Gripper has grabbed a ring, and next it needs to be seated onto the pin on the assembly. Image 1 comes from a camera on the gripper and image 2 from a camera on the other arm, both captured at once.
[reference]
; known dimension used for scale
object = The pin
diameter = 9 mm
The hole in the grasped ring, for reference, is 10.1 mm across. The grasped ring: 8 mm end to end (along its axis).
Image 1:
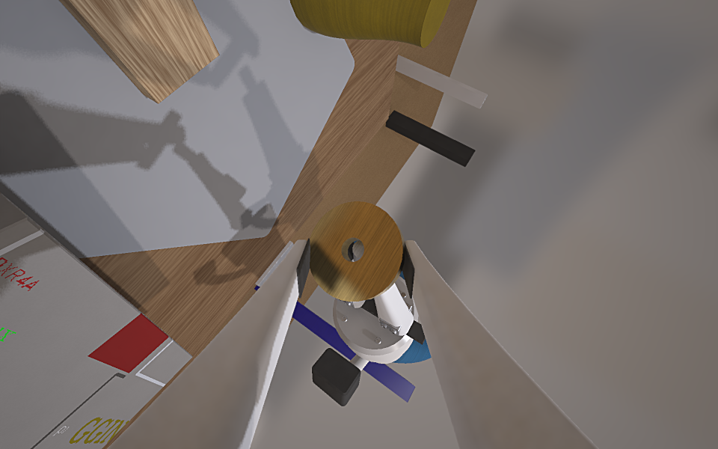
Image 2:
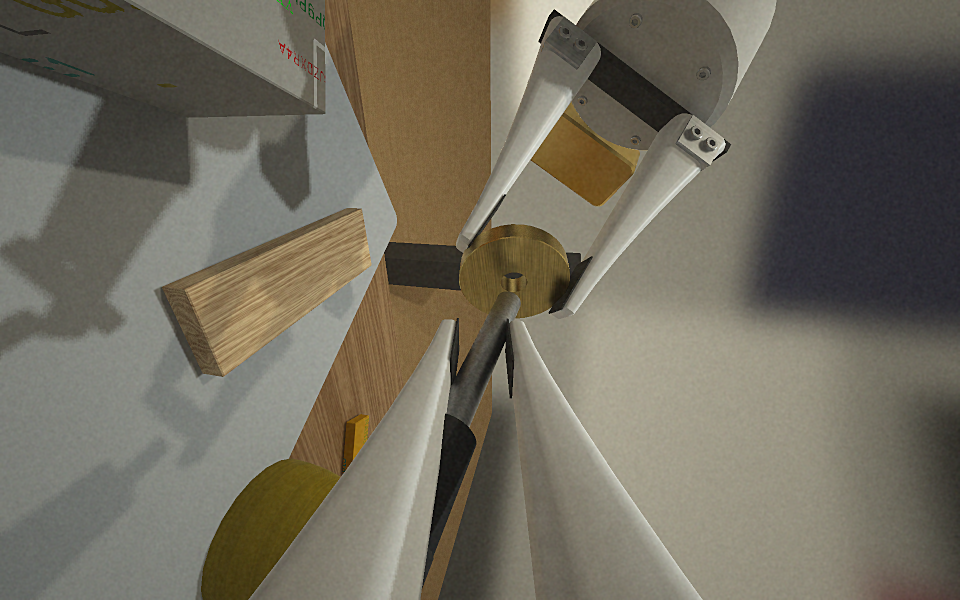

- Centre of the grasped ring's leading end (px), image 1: (358, 251)
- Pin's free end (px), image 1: (362, 249)
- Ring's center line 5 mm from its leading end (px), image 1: (354, 250)
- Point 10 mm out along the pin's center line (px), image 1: (362, 246)
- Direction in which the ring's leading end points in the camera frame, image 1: [0.31, 0.20, 0.93]
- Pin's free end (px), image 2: (508, 301)
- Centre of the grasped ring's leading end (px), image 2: (513, 282)
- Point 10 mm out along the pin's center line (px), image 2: (515, 286)
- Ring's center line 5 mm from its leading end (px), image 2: (513, 273)
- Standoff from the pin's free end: 8.6 mm
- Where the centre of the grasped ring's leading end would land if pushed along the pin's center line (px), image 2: (507, 295)
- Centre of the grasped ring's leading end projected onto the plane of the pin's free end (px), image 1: (358, 253)

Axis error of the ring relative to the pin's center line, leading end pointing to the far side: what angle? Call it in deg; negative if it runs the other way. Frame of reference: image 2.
4

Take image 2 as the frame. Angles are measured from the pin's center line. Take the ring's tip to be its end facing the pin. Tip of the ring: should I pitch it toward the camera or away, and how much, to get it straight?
Toward, 4°

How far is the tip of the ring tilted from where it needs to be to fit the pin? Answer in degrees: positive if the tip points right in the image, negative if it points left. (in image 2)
+18°

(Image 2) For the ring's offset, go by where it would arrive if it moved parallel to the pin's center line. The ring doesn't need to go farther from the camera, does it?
Yes, it does.

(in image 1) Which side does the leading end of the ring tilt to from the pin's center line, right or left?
Right
